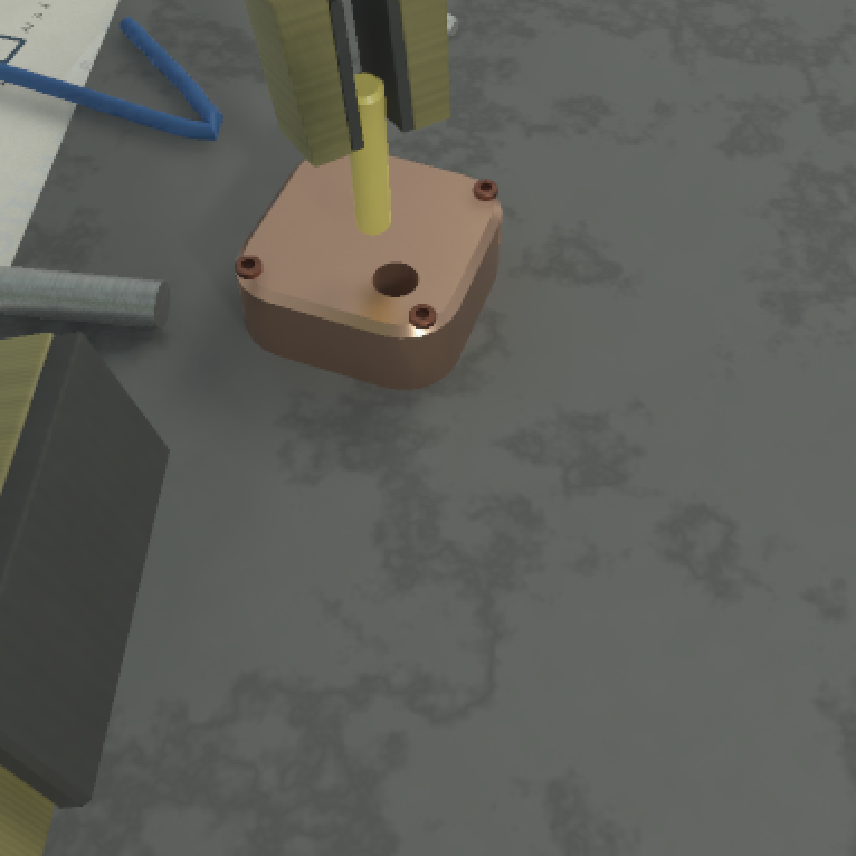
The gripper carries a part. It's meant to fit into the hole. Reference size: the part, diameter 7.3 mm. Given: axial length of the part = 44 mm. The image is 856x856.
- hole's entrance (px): [395, 279]
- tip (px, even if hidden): [373, 222]
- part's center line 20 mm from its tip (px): [369, 165]
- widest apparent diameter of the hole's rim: 47 px
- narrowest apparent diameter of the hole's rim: 34 px
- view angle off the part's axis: 33°
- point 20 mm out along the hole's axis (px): [392, 211]
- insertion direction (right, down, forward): [-0.04, 0.66, 0.75]
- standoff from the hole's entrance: 10.6 mm
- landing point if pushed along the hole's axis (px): [375, 258]
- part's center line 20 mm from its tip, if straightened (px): [369, 149]

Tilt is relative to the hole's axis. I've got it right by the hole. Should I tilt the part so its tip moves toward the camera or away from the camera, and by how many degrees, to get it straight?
Tip toward the camera, 12°

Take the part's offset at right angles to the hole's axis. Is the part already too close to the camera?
No

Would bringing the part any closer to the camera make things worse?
No
